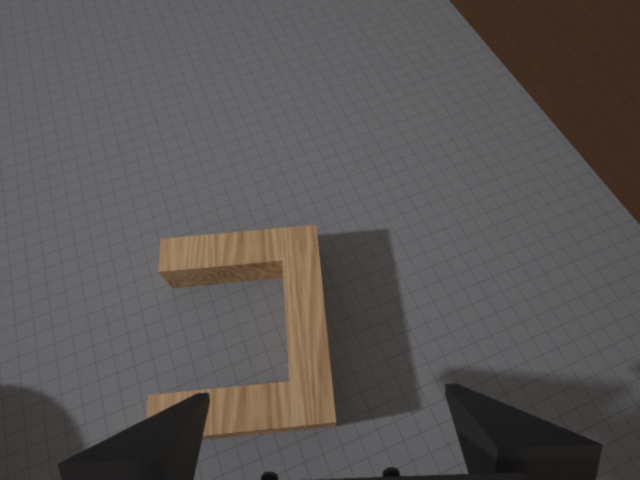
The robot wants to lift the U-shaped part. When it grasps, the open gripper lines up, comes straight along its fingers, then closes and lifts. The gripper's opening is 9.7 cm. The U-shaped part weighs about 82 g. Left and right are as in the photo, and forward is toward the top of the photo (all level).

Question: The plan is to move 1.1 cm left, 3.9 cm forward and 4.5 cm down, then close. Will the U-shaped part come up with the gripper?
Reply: Yes

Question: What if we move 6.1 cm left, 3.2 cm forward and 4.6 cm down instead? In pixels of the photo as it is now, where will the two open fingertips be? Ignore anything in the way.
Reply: (123, 346) and (303, 339)

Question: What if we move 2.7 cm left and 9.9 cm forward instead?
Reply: (179, 194) and (368, 187)

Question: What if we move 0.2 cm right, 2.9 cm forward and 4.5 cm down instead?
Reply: (240, 351) and (422, 344)
